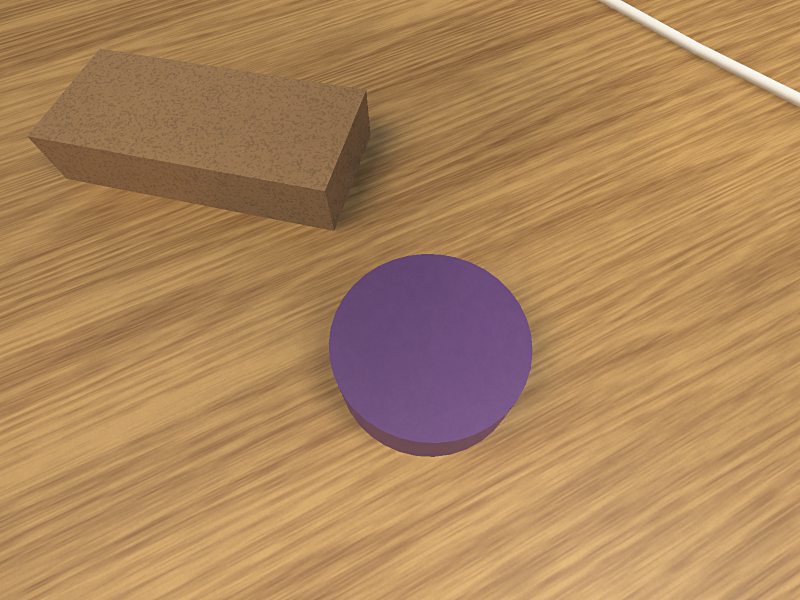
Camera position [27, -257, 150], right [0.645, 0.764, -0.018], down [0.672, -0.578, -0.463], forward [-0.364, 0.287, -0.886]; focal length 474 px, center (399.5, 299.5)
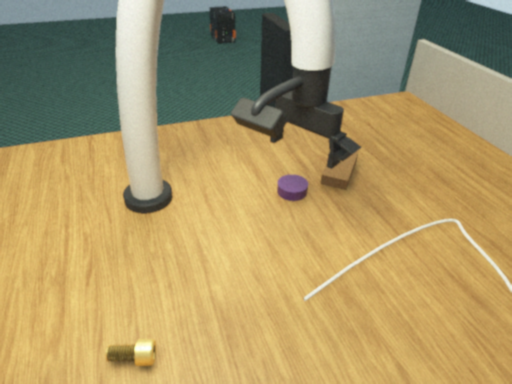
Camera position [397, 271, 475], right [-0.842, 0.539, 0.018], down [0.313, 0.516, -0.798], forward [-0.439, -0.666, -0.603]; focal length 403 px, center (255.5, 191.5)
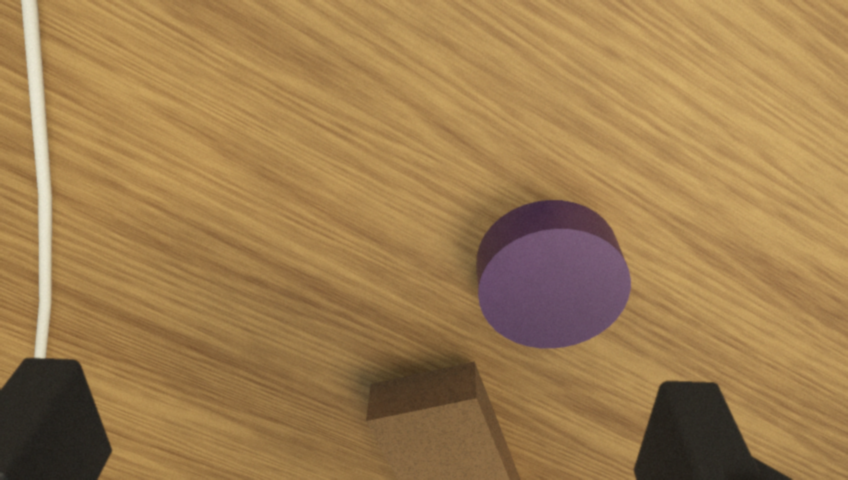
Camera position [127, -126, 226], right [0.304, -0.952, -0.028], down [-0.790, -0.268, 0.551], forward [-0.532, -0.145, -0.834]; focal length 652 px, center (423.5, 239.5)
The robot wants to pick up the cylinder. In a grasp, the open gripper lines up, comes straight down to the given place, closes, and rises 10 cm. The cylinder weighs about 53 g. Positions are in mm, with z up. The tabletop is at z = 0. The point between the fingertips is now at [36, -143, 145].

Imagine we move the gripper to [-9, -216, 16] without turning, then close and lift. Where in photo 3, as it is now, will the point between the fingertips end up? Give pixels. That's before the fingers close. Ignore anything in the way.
[550, 281]

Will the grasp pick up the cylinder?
Yes.

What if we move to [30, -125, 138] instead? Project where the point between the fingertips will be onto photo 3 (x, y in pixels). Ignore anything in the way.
[276, 386]

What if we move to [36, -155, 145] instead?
[433, 432]

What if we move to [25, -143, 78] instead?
[383, 255]

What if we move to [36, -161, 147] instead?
[467, 446]

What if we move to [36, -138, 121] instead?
[360, 324]
